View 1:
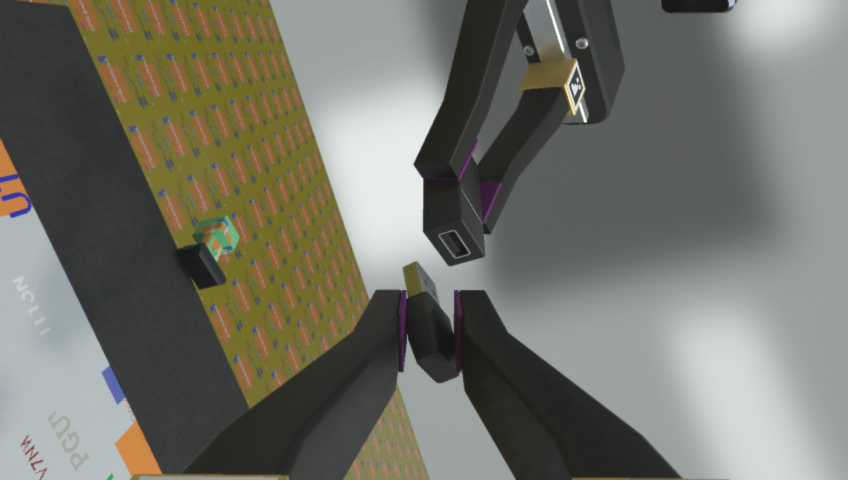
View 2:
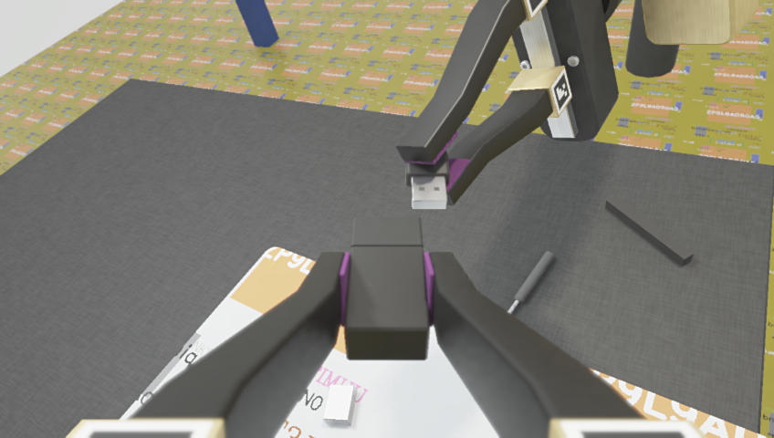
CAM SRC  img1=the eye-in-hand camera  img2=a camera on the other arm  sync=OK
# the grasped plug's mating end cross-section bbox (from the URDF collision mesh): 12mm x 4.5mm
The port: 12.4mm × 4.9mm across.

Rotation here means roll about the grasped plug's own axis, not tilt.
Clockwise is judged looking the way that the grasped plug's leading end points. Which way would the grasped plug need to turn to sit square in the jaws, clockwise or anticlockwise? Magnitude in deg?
25° clockwise
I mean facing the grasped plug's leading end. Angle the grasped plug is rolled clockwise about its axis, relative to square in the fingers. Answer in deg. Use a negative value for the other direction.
25
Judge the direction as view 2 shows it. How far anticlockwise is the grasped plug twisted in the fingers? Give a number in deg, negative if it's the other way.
-25
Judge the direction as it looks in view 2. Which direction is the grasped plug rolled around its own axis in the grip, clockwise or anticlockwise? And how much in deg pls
25° clockwise
